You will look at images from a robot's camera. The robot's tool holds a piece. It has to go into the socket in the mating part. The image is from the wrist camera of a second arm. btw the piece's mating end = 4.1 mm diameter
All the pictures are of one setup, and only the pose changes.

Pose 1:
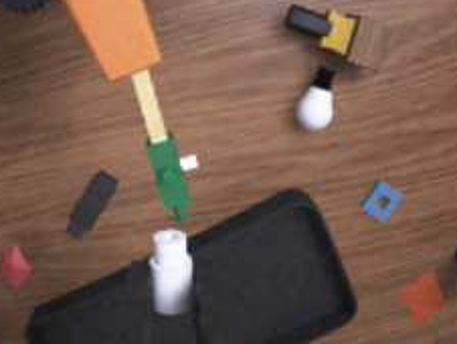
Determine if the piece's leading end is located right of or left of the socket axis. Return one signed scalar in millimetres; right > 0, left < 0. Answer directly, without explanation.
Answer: 4
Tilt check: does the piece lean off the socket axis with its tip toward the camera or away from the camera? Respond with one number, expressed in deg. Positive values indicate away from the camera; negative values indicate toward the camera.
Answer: 0
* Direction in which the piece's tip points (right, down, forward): [0.28, 0.93, 0.25]

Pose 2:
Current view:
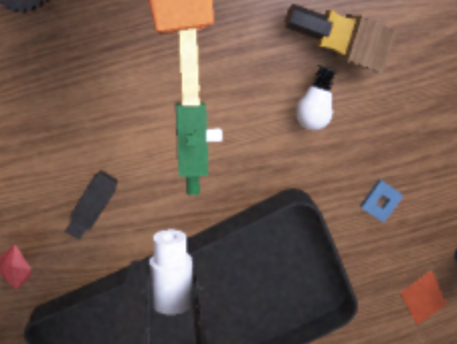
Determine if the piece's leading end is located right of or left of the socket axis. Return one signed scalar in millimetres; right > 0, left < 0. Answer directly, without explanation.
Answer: 7
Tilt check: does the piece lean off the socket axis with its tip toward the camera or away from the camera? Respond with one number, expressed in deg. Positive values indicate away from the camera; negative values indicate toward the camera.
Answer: -2
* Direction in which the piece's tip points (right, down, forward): [0.06, 0.97, 0.23]

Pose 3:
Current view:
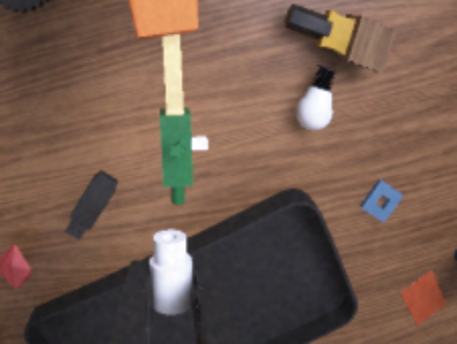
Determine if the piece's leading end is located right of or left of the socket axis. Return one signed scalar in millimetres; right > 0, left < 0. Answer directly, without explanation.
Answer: 3
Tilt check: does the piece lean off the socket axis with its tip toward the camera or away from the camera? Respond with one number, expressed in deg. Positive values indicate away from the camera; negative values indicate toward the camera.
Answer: 1
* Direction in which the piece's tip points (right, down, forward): [0.06, 0.96, 0.28]

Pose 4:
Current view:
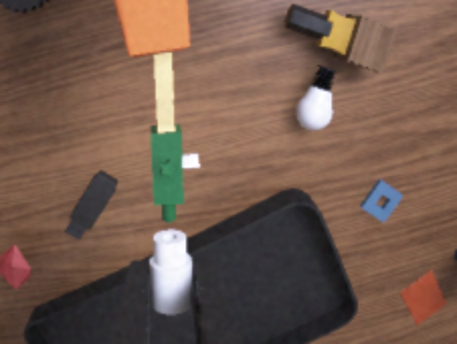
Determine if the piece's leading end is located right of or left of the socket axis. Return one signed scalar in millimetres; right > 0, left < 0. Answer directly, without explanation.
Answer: 0
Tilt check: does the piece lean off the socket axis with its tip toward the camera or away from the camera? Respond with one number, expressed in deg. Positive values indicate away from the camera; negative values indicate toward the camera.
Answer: 0
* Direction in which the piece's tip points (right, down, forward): [0.05, 0.96, 0.27]

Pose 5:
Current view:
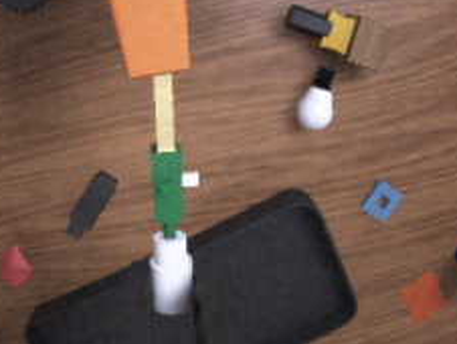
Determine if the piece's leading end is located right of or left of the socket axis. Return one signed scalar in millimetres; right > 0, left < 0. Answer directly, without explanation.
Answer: 0
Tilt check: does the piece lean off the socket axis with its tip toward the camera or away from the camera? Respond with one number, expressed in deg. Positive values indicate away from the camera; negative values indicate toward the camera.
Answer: 0
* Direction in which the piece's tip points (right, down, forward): [0.06, 0.96, 0.27]

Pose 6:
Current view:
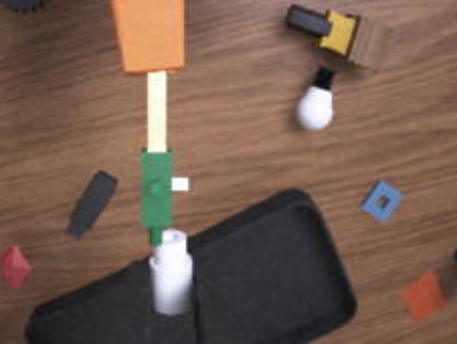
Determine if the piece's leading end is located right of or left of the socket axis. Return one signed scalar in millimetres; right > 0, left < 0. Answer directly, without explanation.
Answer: -4
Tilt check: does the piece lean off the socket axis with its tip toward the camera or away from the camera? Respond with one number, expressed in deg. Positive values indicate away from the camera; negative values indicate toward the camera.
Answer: -9
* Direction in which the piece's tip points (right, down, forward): [0.00, 0.99, 0.12]
